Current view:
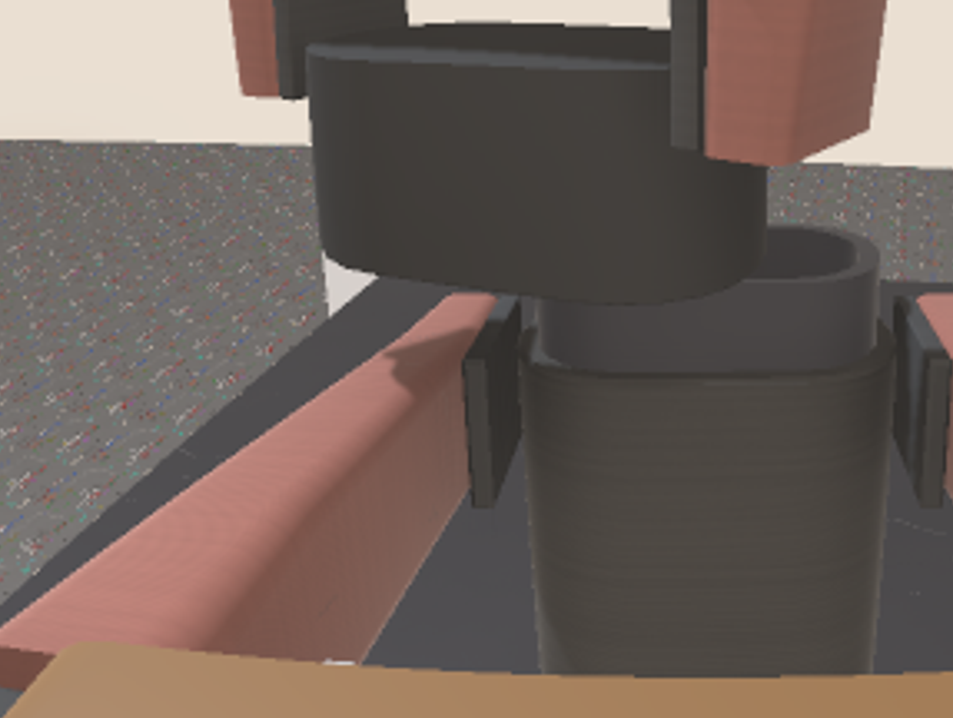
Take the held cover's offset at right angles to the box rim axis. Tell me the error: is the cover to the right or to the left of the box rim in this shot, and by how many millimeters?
To the left, 18 millimeters

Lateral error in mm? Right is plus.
-18 mm

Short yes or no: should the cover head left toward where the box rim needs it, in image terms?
No

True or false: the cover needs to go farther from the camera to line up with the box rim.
True

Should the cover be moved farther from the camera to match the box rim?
Yes
